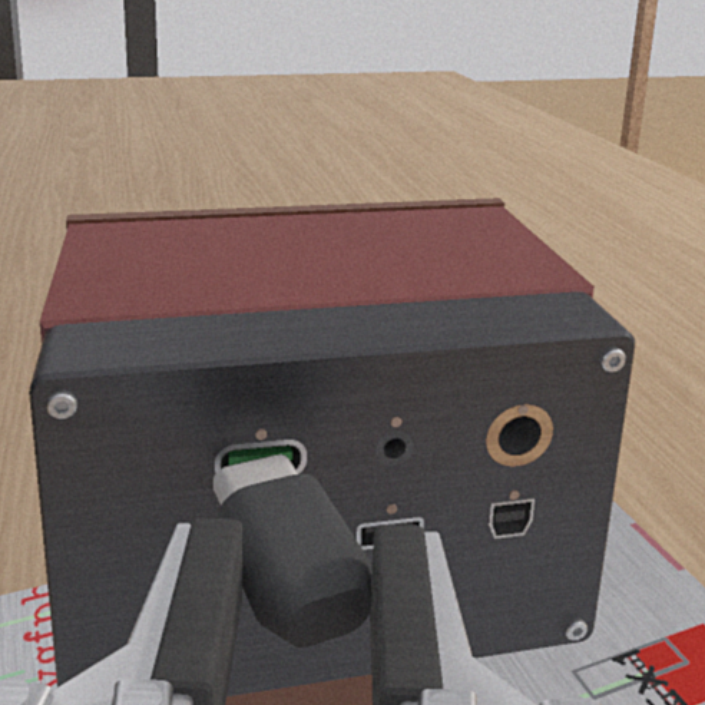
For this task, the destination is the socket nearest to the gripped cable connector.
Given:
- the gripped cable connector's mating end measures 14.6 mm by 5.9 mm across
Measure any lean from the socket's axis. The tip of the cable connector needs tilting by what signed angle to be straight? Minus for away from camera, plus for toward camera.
-2°

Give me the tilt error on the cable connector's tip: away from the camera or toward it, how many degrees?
Toward the camera, 2°

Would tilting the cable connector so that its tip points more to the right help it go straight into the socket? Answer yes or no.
yes

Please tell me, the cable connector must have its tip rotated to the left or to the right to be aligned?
To the right.

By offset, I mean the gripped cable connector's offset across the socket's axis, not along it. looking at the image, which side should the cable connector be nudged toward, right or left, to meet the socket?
right

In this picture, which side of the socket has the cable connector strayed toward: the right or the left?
It has strayed toward the left.

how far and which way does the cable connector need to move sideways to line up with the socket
2 mm right
